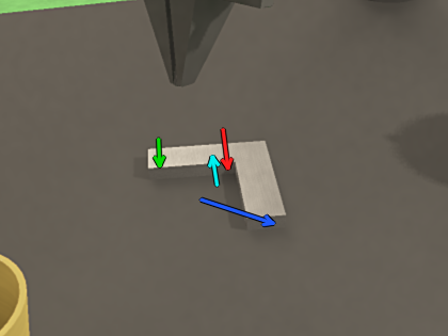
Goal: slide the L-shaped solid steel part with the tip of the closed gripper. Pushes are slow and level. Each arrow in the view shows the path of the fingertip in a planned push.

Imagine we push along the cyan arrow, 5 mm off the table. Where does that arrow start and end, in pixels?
From [217, 184] to [212, 157]

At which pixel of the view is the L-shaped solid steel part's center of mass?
[229, 173]

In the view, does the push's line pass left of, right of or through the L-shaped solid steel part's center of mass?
Left of it

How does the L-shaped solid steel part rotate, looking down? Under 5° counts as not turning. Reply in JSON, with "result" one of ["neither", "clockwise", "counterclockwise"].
{"result": "clockwise"}
